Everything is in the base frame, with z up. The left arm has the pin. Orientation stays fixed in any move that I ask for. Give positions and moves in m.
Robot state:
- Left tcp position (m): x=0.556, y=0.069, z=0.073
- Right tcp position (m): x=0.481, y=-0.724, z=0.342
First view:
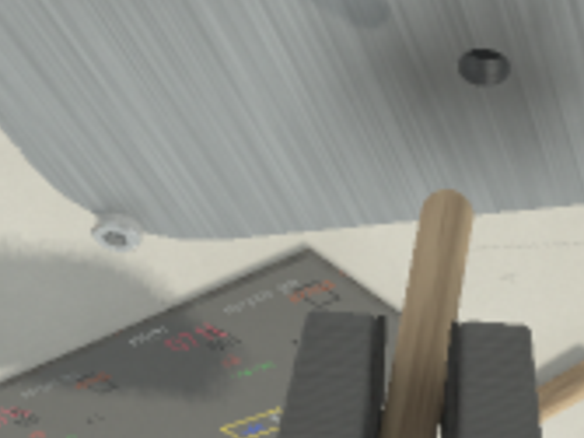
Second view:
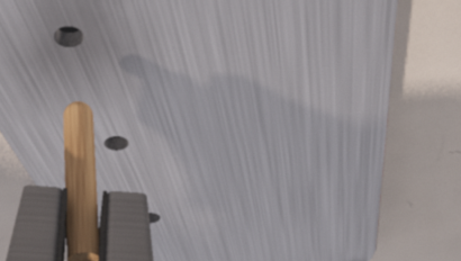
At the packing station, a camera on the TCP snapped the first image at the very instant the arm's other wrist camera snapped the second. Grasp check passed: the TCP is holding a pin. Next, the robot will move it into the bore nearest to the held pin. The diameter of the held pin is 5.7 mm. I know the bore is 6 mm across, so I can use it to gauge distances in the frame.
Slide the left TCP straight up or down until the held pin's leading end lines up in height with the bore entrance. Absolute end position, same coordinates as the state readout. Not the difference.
x=0.556, y=0.069, z=0.056
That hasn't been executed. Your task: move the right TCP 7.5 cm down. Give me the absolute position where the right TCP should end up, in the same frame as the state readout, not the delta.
x=0.481, y=-0.724, z=0.267
